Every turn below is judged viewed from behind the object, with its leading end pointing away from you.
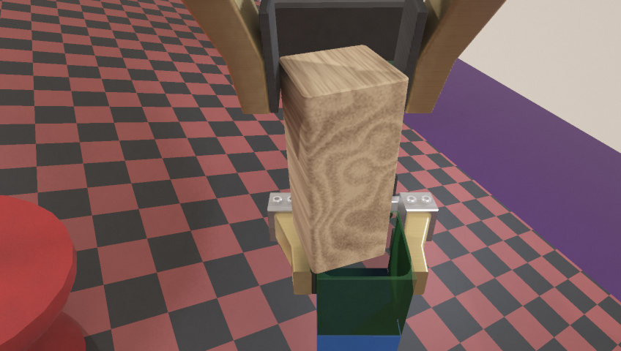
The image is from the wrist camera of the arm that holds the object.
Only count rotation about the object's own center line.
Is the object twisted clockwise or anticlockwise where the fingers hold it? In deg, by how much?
anticlockwise, 18°
